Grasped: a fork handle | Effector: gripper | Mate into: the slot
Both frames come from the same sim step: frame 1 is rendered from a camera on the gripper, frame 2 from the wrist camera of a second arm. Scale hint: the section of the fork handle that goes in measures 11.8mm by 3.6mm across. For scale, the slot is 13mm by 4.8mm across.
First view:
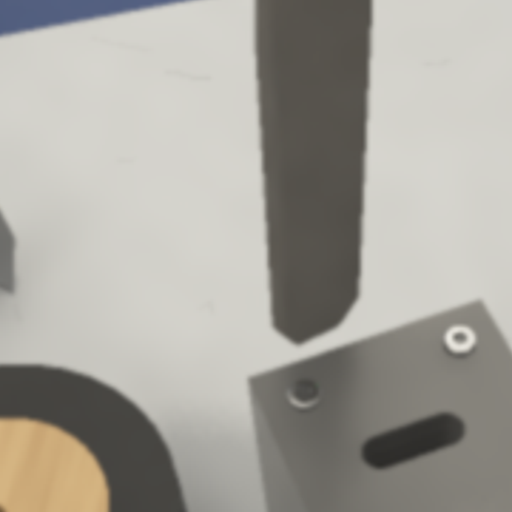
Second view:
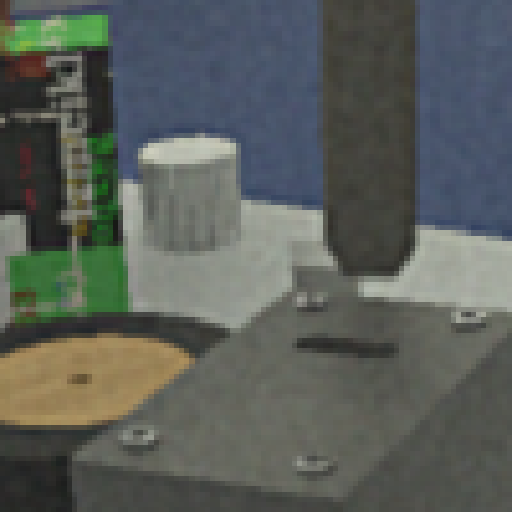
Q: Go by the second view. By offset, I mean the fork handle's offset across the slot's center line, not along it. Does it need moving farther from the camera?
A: No.
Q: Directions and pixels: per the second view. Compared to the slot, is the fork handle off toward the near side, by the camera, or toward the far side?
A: Toward the far side, 19 mm.
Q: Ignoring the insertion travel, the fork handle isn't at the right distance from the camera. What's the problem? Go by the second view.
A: It's too far from the camera.
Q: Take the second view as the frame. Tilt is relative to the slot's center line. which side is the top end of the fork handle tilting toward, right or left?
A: right
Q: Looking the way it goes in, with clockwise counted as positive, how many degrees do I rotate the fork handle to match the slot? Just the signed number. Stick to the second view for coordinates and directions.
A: +10
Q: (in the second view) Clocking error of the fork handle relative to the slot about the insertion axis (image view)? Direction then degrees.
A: CCW 10 deg
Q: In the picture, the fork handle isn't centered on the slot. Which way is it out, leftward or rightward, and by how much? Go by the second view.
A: Rightward, 3 mm
